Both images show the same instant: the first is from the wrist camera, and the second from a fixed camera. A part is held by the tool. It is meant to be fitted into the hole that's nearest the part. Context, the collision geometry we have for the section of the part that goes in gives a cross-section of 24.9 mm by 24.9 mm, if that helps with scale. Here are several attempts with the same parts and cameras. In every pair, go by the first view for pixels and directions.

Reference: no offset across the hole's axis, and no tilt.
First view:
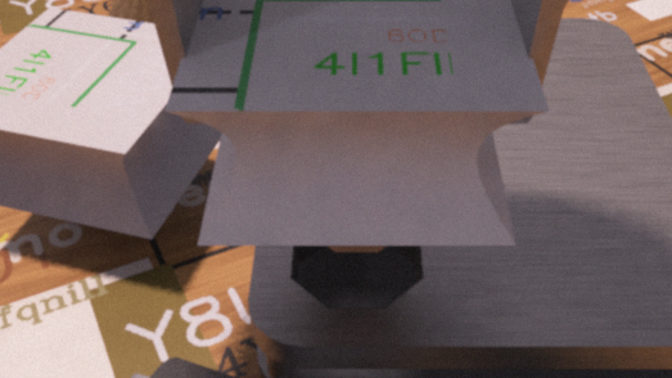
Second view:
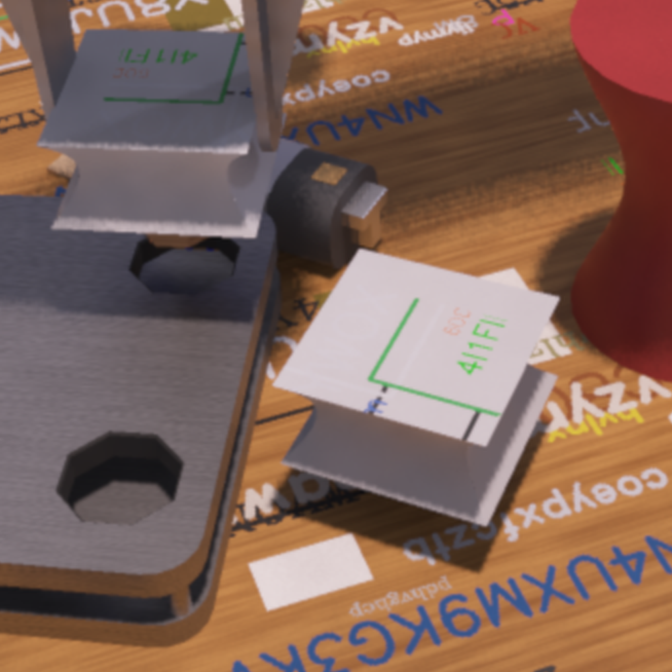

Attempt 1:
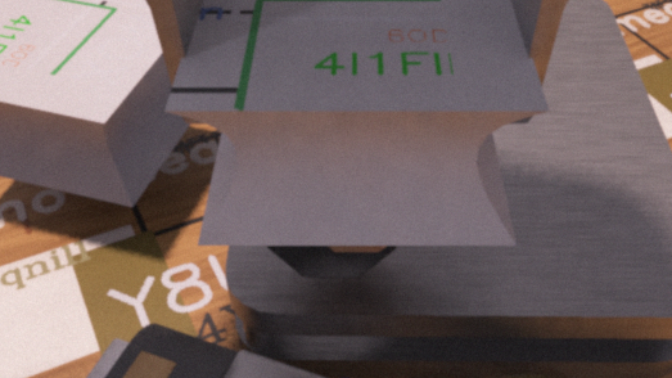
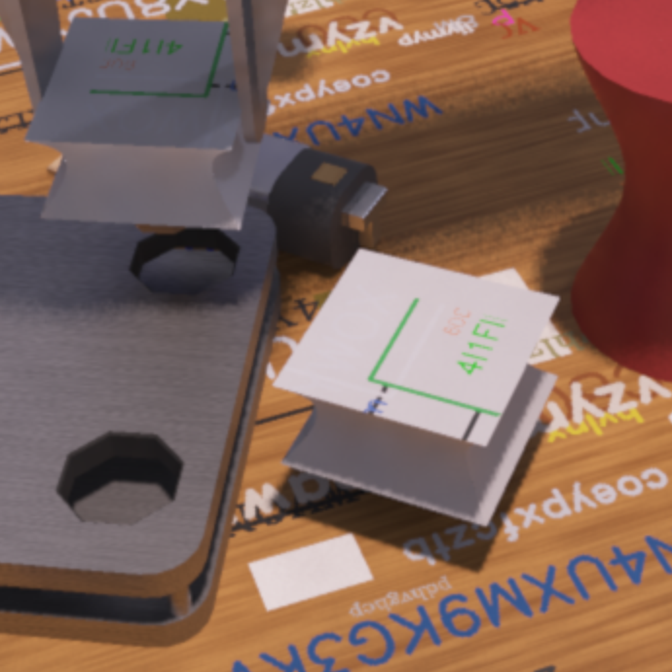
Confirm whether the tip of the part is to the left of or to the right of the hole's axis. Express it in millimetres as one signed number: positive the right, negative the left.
5.0
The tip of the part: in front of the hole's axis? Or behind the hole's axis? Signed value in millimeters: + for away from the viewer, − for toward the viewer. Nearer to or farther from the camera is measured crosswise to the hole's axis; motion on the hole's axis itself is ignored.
-6.8
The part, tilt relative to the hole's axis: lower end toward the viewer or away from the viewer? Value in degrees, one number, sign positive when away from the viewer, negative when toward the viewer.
-3
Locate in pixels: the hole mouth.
x=332, y=228
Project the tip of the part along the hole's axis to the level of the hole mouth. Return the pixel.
x=356, y=252
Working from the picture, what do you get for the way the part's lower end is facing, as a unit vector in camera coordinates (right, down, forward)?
[0.00, 0.66, 0.75]
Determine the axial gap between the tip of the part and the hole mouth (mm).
11.0 mm
